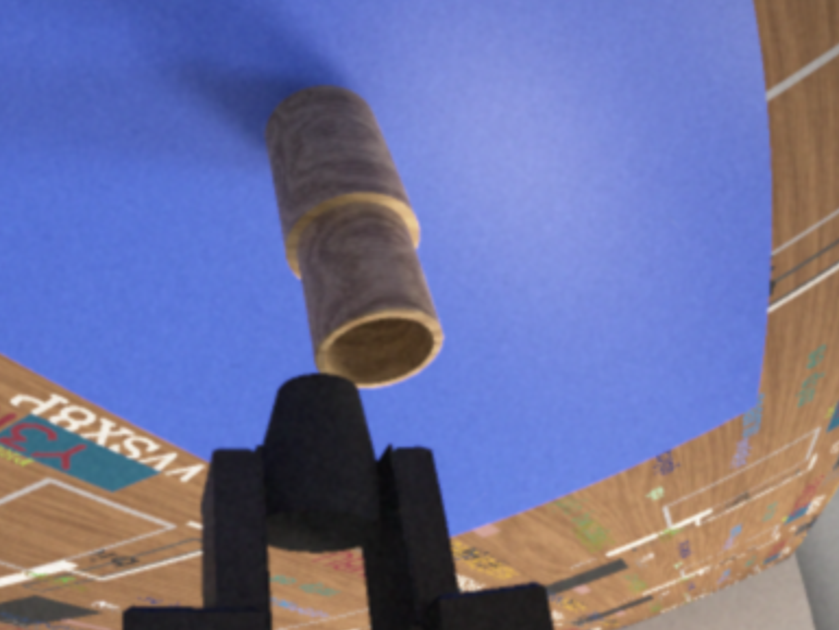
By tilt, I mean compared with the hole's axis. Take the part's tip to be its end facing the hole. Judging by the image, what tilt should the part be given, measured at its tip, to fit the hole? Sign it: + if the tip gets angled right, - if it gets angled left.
-7°

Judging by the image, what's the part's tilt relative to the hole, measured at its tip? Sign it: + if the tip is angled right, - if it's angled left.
7°

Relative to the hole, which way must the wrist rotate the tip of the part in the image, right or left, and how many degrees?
Left, 7 degrees

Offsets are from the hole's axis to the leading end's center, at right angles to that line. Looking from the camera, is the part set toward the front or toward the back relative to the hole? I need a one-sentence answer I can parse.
It is set toward the back.

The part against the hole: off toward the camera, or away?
away

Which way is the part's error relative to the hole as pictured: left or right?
Left

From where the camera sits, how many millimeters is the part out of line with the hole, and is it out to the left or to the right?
11.0 mm, to the left
